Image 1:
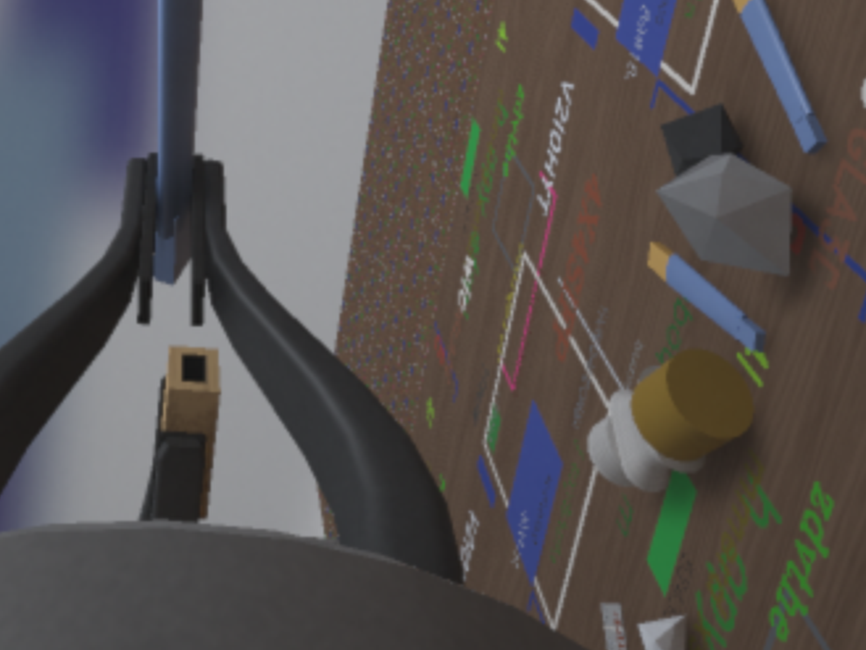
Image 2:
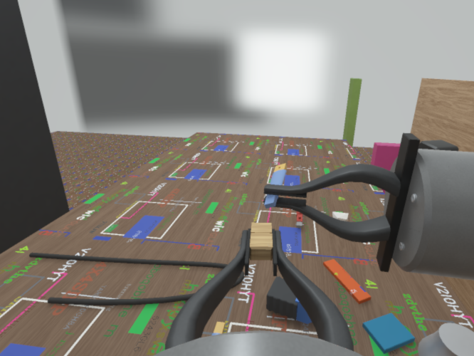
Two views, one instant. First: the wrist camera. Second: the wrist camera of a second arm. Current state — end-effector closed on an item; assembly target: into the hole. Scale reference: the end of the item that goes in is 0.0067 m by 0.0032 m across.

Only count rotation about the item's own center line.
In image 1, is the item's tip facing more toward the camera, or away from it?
away

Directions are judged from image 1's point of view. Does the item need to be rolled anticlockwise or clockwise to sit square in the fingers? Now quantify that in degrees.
22° anticlockwise
